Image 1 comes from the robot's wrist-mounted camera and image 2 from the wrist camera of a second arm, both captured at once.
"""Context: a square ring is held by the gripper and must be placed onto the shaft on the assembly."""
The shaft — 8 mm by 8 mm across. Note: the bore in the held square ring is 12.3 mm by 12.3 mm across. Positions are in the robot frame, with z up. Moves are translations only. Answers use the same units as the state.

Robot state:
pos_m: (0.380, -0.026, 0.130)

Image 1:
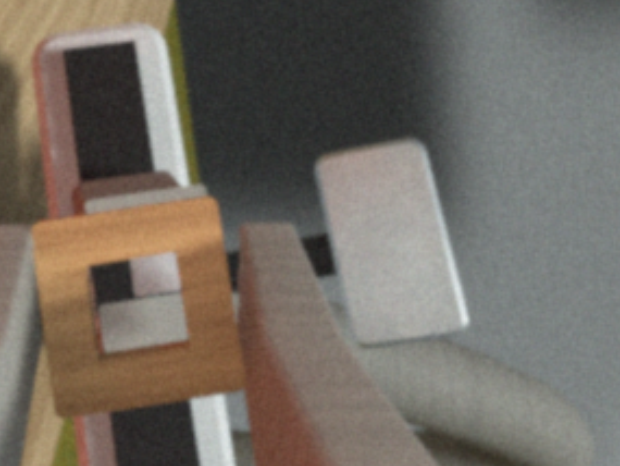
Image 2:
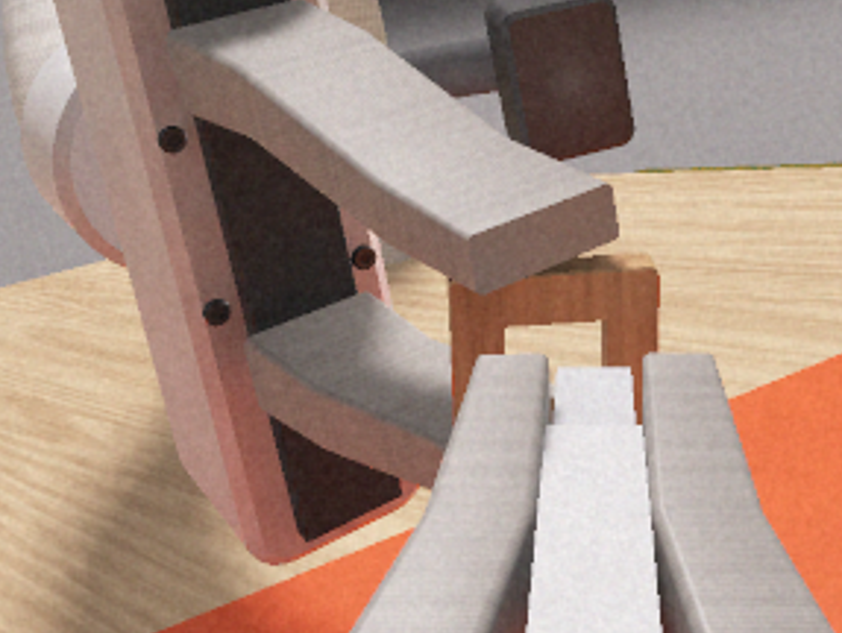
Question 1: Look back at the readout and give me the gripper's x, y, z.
(0.380, -0.026, 0.130)
